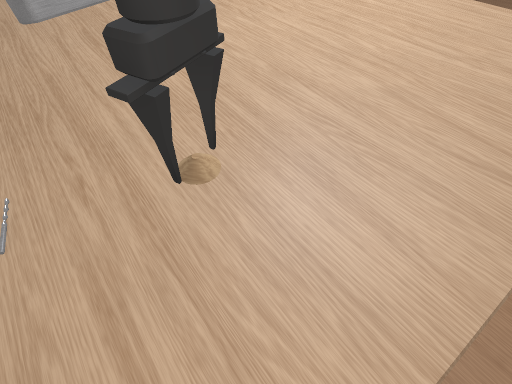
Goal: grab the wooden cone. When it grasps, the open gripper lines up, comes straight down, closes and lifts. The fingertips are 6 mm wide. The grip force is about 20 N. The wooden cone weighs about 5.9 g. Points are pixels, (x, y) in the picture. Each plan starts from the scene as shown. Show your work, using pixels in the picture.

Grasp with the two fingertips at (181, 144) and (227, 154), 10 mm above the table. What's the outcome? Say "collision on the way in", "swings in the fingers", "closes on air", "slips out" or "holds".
Way in: clear.
Between the pads: nothing. They close 3 mm short of it.
Answer: closes on air

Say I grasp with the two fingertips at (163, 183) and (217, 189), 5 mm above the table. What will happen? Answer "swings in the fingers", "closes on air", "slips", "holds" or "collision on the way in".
Way in: clear.
Between the pads: nothing. They close 10 mm to the side of it.
Answer: closes on air
